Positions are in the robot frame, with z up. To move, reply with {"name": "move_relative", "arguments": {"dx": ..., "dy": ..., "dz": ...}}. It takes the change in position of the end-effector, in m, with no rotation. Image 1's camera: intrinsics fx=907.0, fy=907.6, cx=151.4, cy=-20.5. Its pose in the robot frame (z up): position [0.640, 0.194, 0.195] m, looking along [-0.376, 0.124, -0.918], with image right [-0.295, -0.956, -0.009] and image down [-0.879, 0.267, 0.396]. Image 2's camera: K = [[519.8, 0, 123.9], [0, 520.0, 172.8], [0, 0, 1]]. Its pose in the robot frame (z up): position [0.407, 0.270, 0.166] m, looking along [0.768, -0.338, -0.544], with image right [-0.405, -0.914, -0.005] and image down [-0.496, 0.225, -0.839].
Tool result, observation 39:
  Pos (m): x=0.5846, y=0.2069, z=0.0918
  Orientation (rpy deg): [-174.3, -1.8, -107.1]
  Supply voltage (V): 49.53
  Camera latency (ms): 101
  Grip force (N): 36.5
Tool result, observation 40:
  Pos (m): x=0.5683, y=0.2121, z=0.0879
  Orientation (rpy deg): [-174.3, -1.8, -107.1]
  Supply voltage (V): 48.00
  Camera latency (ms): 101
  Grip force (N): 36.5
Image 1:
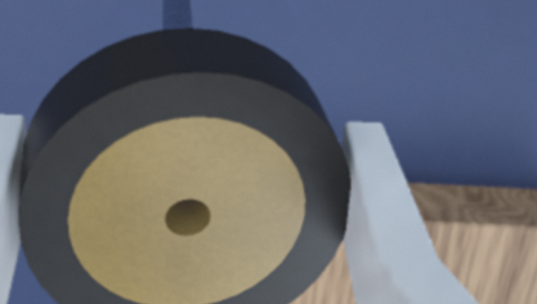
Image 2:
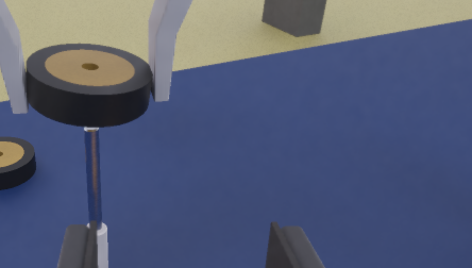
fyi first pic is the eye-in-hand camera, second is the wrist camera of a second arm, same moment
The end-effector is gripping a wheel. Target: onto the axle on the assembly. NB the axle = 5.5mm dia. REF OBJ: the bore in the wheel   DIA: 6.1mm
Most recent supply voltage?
48.00 V
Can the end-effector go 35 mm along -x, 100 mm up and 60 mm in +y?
{"name": "move_relative", "arguments": {"dx": -0.0350, "dy": 0.0600, "dz": 0.1000}}
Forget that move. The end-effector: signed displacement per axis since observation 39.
x=-0.0163, y=0.0052, z=-0.0039
